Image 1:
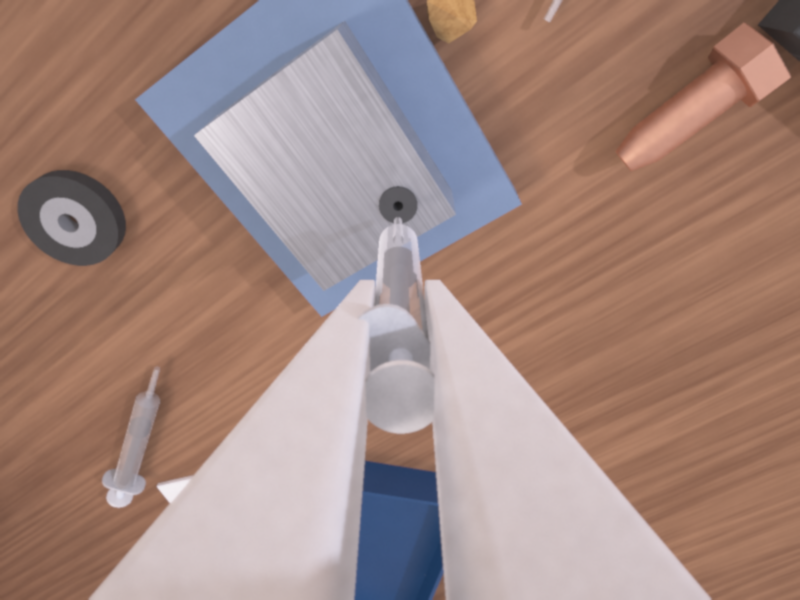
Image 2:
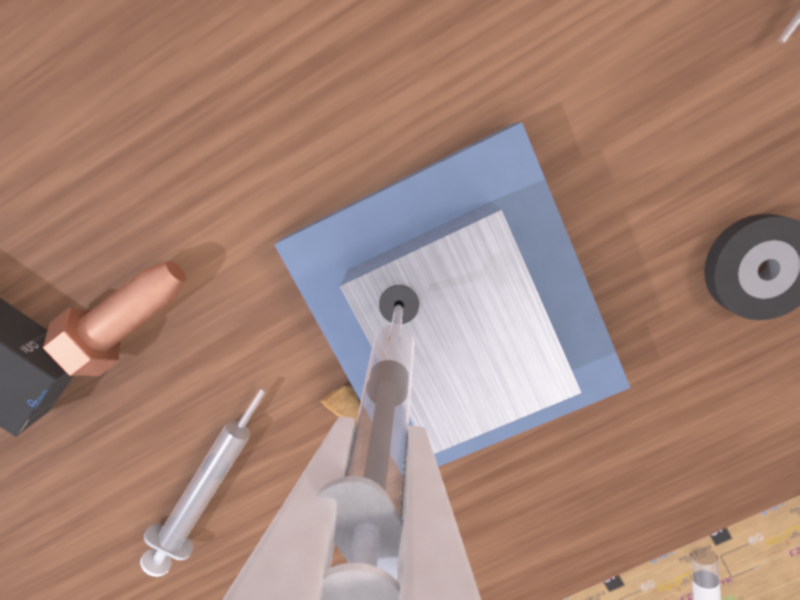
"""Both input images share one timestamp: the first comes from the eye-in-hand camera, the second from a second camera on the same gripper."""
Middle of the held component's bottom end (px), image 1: (397, 221)
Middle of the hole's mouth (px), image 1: (398, 206)
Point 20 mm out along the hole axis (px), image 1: (397, 228)
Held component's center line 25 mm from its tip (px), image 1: (398, 242)
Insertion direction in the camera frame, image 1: [0.01, -0.53, 0.85]
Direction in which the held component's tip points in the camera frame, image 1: [-0.01, -0.41, 0.91]
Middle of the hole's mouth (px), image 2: (399, 305)
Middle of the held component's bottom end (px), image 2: (398, 309)
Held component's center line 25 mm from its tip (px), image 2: (393, 343)
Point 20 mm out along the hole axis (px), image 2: (397, 322)
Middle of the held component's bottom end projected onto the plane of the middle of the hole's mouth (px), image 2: (399, 300)
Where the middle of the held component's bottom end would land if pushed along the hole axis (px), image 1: (398, 210)
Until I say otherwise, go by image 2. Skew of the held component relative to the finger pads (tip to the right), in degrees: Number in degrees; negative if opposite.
1
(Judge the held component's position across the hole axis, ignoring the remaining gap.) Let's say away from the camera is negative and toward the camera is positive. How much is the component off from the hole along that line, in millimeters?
+1.7 mm
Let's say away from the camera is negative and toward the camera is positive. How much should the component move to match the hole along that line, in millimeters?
-1.7 mm
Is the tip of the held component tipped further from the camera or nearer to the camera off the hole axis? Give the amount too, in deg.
7° nearer
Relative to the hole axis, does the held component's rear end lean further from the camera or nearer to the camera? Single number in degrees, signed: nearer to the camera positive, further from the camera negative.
-7
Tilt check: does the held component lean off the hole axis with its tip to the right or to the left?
Right
